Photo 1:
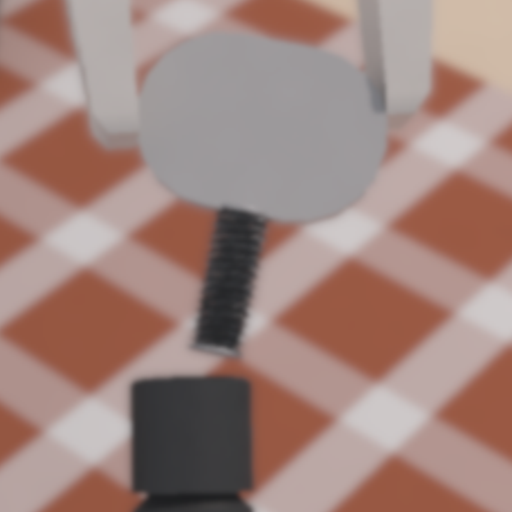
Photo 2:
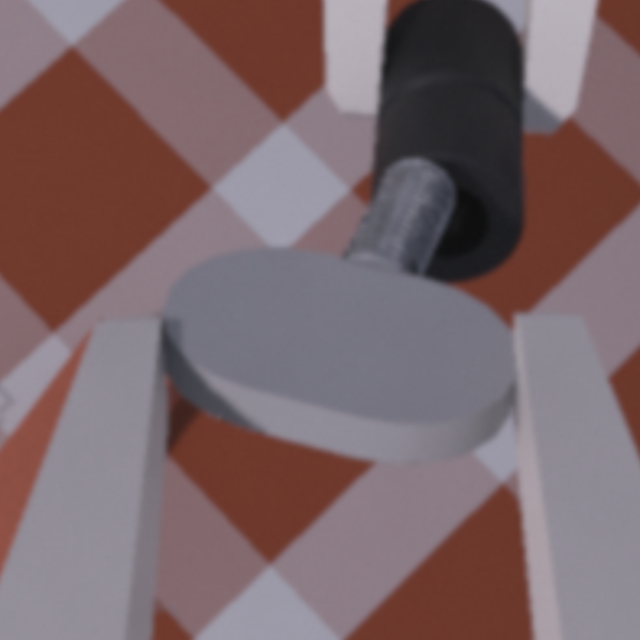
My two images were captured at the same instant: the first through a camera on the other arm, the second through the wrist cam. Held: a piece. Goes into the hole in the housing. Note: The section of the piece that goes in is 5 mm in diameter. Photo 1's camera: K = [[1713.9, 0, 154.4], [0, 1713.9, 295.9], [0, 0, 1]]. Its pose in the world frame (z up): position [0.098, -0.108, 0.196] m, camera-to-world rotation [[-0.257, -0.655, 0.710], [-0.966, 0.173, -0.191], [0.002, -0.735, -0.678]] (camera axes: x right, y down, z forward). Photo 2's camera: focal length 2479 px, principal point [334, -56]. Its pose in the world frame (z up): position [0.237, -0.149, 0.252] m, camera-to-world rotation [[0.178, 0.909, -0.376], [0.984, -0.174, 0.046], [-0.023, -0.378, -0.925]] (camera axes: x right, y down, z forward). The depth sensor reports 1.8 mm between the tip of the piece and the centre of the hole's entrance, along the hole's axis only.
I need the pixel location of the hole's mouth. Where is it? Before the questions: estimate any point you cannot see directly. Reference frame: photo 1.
[190, 378]

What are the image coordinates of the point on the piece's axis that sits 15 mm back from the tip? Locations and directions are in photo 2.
[356, 315]

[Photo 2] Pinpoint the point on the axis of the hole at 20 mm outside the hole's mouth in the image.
[440, 411]

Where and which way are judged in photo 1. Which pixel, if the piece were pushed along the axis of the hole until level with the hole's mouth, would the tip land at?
[215, 375]

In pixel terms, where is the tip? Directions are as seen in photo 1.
[214, 354]

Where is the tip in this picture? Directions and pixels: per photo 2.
[418, 191]

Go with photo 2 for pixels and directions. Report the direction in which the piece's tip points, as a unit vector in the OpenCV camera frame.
[0.27, -0.40, 0.87]

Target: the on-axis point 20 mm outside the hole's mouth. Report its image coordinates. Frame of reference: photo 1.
[185, 143]

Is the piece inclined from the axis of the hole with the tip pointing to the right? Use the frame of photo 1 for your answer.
No

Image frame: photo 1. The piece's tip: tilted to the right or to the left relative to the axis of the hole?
Left

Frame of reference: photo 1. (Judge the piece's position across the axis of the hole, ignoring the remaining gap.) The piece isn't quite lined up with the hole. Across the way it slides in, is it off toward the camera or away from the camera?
toward

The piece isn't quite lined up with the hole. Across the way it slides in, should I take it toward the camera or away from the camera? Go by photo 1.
away

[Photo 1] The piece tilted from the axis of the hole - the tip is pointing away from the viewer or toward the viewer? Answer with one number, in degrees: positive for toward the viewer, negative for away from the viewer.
-1.2

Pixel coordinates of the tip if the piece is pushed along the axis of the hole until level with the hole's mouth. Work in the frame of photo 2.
[419, 176]

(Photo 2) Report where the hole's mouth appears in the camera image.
[446, 222]

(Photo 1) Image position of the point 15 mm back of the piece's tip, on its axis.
[251, 175]

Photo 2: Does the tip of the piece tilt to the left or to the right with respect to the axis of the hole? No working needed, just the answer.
Right

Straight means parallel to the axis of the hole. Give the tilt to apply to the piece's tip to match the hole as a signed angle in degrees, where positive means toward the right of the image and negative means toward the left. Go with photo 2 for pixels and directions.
-12.7°
